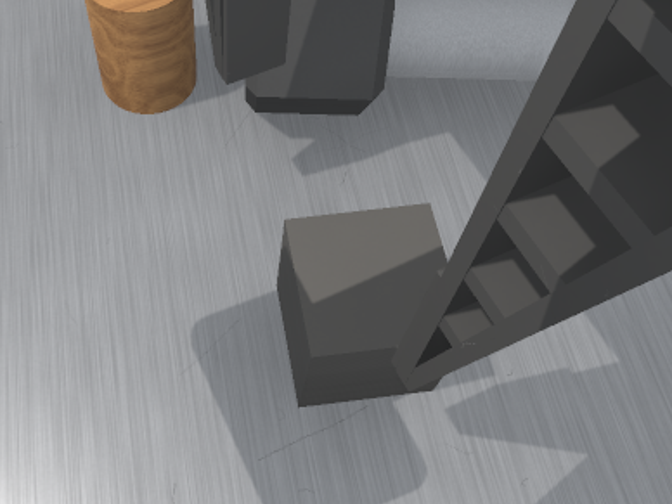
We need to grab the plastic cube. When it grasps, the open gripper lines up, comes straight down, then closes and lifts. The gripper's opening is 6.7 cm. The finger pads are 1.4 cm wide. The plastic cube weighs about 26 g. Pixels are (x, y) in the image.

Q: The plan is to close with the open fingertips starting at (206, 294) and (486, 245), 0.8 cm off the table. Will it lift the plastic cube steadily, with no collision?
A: Yes
